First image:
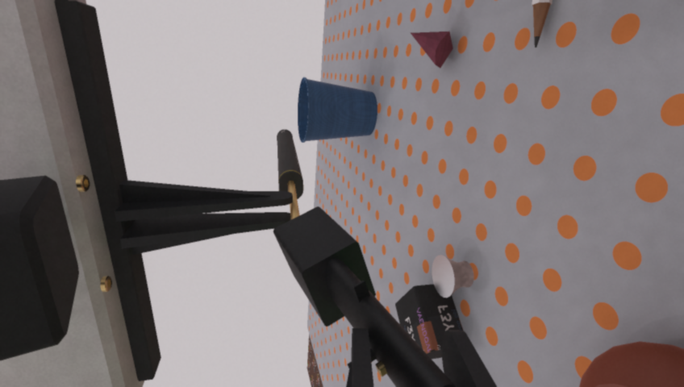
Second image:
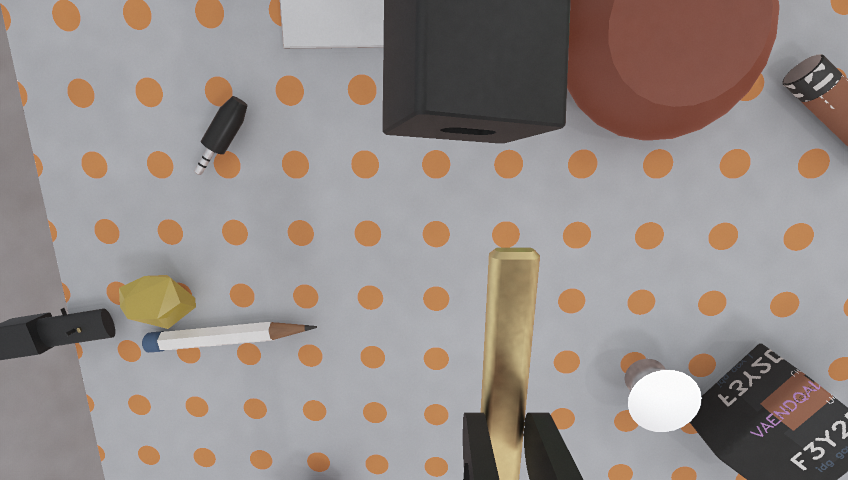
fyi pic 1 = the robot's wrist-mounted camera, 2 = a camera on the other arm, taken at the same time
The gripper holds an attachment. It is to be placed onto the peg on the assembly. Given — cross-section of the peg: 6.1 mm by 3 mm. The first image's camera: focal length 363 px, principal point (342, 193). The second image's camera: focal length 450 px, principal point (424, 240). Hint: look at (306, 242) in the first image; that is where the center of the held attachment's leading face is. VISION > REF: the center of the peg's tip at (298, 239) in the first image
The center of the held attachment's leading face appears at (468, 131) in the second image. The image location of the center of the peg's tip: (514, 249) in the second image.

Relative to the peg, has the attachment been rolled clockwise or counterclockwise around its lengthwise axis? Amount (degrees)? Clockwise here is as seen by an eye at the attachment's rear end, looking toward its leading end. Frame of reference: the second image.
20° counterclockwise
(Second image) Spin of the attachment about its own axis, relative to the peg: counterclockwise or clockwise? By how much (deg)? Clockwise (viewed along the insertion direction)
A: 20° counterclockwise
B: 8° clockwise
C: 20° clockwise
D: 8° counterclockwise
A
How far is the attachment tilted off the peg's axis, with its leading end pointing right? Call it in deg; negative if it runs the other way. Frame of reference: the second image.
1
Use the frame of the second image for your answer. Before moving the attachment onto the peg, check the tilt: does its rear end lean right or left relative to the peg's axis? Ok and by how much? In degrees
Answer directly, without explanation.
1° left
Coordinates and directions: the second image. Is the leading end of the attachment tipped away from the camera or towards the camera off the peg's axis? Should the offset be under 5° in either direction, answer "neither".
Towards
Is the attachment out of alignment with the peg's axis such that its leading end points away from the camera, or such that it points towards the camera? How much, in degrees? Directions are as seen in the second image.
16° towards
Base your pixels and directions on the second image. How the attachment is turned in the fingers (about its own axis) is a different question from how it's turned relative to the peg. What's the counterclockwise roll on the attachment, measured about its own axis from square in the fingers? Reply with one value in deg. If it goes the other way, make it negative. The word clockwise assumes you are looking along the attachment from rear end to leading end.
19
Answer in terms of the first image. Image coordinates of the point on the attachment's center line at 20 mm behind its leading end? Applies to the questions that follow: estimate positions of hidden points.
(338, 281)
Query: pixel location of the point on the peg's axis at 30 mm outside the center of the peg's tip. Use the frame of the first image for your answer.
(306, 297)
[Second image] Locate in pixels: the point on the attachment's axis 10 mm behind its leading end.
(470, 40)
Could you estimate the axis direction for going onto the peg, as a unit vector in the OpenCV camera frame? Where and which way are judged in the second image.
[0.00, 0.94, 0.34]
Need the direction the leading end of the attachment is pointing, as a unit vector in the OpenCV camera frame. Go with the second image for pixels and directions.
[-0.02, 1.00, 0.07]
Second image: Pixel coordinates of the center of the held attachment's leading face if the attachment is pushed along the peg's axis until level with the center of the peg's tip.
(464, 245)
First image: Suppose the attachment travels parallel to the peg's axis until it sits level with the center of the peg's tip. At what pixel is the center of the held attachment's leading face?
(302, 221)
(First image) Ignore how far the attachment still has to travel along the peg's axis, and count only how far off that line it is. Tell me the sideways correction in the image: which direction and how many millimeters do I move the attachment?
Left, 2.2 mm
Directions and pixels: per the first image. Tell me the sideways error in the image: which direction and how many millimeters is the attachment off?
Right, 2.2 mm
